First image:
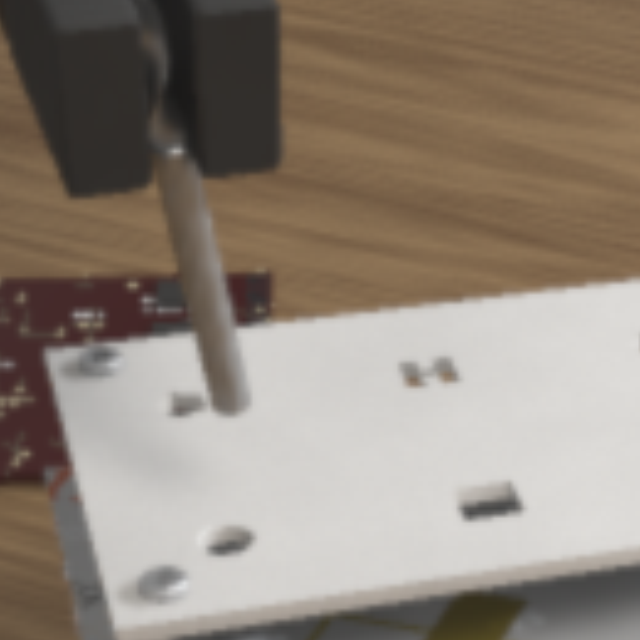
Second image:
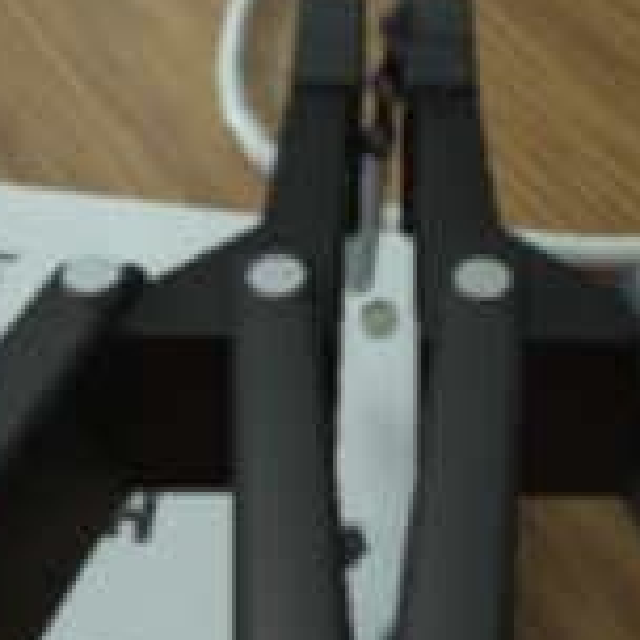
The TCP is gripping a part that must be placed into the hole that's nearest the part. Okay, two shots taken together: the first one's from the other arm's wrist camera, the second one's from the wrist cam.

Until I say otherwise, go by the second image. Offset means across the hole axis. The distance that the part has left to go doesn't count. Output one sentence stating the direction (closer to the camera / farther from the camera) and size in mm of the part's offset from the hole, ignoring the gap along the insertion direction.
The part is 2 mm closer to the camera.
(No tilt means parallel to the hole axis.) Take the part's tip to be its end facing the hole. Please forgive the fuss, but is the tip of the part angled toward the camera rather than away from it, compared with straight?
Yes
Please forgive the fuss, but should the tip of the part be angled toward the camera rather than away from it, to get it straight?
No
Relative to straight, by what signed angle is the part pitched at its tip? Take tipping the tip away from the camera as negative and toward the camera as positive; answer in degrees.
+4°
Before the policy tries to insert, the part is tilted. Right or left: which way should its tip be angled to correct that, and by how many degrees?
Right, 5 degrees
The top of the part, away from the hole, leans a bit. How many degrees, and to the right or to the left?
5° to the right
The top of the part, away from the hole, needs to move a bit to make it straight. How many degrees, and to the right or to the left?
5° to the left
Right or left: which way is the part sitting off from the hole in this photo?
left
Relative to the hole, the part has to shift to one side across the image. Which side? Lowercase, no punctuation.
right
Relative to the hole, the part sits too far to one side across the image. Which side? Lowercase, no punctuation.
left
